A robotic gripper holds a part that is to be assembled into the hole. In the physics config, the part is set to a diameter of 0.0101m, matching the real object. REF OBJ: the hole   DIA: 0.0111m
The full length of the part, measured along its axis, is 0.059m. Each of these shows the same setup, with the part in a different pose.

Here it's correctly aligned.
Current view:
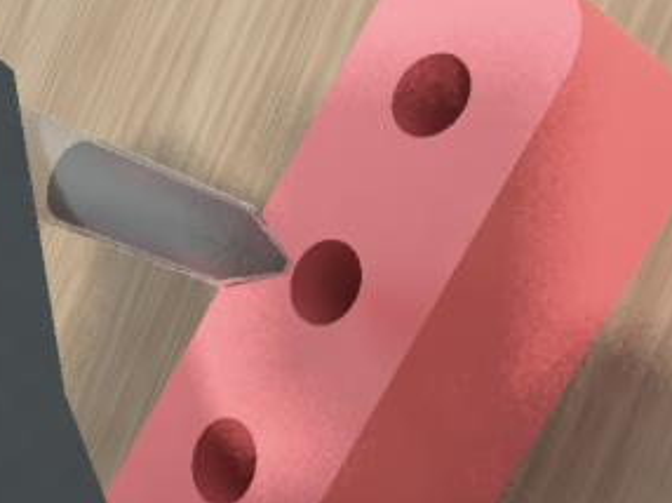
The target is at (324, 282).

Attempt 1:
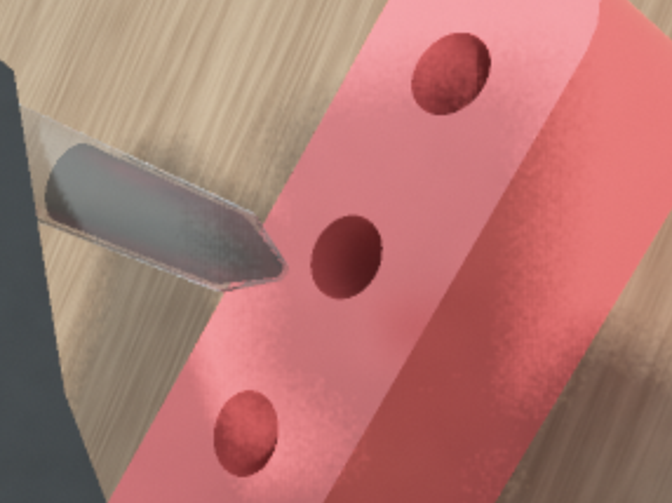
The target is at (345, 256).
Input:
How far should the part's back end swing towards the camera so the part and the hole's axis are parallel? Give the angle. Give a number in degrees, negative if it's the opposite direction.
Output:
0
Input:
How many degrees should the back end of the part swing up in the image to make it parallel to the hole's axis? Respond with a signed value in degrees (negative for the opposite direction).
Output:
-1
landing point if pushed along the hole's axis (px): (336, 293)

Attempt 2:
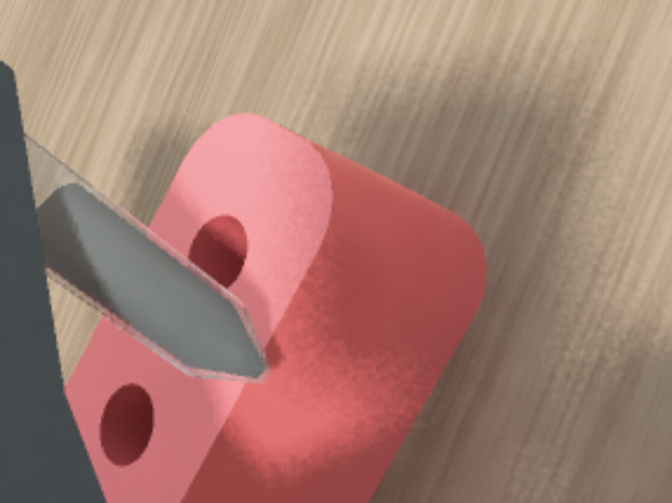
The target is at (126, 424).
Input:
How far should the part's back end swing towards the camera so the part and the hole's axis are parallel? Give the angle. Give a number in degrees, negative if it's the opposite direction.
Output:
2
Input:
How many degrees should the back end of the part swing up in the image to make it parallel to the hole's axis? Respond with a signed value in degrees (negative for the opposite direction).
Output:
-15
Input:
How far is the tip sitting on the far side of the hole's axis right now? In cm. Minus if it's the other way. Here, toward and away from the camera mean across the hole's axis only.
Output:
-2.83
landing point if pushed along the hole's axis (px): (296, 383)

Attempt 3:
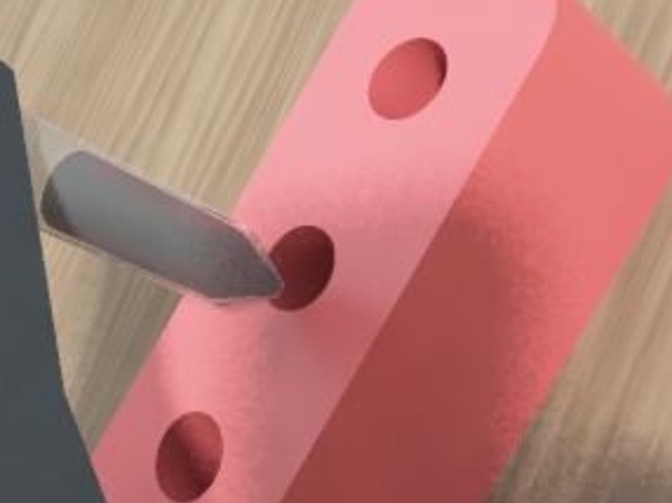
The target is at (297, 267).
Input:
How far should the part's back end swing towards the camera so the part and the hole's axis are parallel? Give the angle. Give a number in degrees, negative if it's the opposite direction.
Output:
-2
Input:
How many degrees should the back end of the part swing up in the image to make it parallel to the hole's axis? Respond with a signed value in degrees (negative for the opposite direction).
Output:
2
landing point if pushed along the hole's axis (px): (285, 293)

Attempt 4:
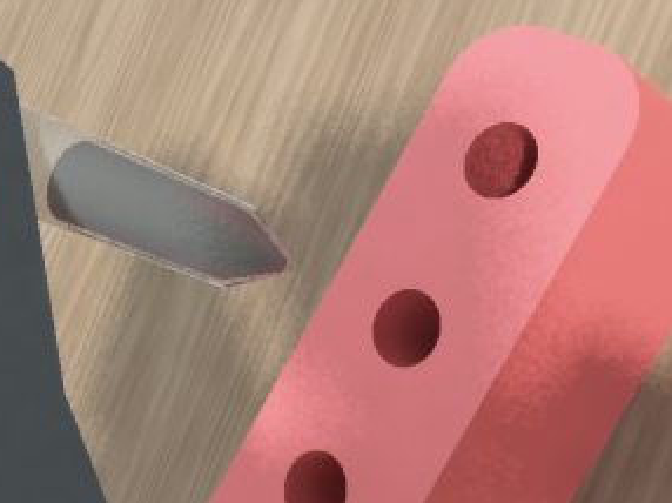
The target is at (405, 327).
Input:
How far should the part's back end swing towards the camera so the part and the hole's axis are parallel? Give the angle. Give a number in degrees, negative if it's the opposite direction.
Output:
0
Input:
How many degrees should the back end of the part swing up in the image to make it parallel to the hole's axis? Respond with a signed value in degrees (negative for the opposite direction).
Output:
0
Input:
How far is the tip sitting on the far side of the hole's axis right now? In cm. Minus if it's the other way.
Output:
-0.27
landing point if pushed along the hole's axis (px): (425, 322)

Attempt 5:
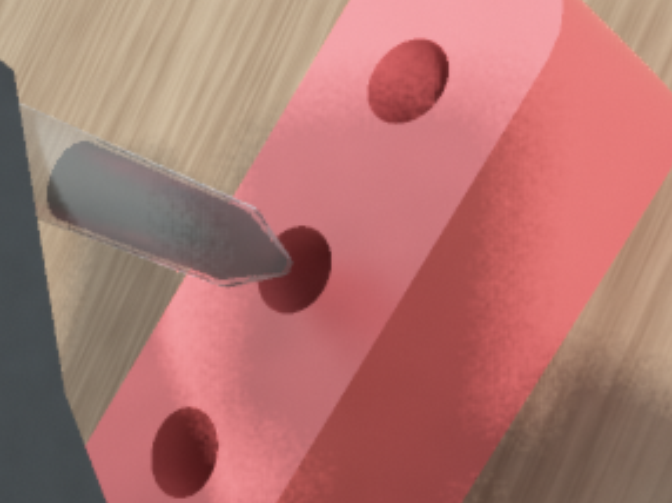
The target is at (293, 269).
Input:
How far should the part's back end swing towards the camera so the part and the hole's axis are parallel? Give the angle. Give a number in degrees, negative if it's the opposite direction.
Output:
1
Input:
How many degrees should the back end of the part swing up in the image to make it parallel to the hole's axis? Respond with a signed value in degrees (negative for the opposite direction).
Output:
3
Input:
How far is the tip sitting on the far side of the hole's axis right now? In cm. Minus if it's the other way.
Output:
-0.01
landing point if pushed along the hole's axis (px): (294, 270)

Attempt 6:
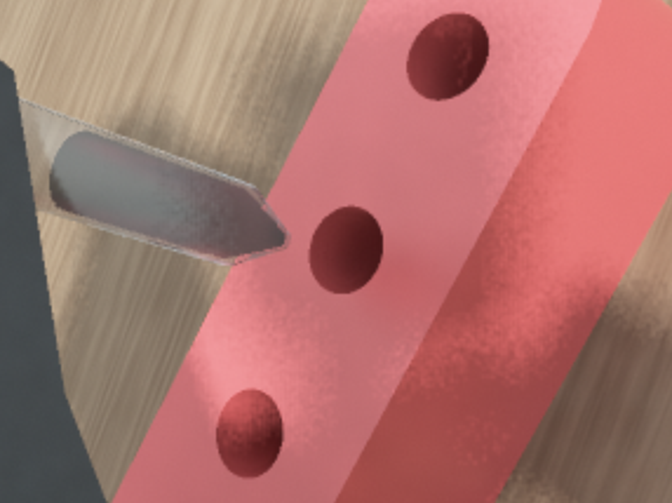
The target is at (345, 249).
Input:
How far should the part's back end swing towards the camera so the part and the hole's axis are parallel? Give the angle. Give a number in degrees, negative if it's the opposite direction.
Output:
0
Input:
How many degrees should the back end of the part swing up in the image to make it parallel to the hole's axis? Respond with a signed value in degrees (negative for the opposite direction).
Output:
0
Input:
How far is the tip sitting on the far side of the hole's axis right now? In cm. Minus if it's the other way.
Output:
0.37
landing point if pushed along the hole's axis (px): (319, 252)

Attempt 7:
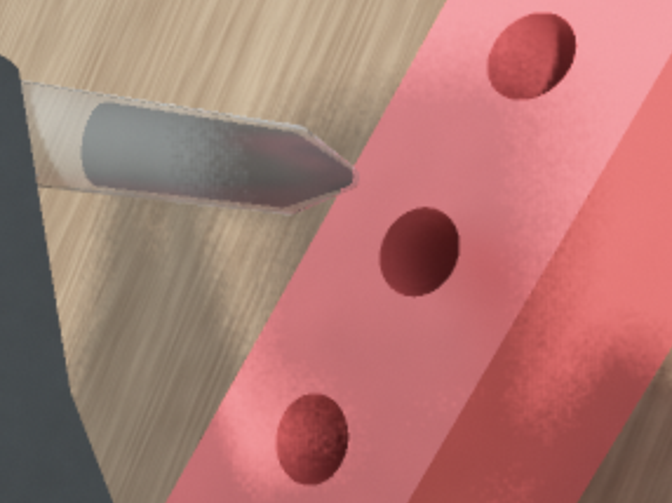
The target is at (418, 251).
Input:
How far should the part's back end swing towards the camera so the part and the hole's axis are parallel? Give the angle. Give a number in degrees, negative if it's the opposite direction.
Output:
5
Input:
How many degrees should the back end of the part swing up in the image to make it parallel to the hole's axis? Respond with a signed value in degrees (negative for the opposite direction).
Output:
14
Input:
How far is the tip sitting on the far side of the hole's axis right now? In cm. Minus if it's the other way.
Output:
0.38
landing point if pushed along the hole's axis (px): (411, 208)
